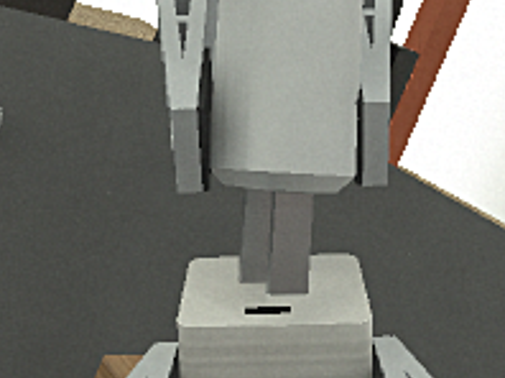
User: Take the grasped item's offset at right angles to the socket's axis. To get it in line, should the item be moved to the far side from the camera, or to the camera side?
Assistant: To the far side from the camera, 4.3 mm.
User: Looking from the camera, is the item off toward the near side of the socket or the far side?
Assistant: Near side
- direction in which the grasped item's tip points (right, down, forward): [-0.06, 0.99, -0.16]
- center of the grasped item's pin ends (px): (271, 289)
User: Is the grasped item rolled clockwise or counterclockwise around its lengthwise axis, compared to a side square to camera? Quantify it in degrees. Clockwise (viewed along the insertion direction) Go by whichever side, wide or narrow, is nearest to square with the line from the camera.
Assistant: counterclockwise, 23°
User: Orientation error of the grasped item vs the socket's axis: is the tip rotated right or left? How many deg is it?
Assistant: left, 5°
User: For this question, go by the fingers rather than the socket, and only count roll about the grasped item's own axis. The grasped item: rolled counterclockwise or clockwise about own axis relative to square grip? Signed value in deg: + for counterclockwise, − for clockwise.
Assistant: 22
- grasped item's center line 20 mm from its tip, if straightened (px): (268, 167)
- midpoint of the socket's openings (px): (267, 292)
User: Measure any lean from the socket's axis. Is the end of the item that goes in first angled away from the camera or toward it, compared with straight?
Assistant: toward
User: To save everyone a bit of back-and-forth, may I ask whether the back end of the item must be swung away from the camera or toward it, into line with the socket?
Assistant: Toward
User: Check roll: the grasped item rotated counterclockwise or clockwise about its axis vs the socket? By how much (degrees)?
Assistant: counterclockwise, 21°
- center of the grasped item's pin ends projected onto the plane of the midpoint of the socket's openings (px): (271, 304)
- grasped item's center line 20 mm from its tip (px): (278, 161)
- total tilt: 18°
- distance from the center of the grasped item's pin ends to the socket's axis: 4.3 mm
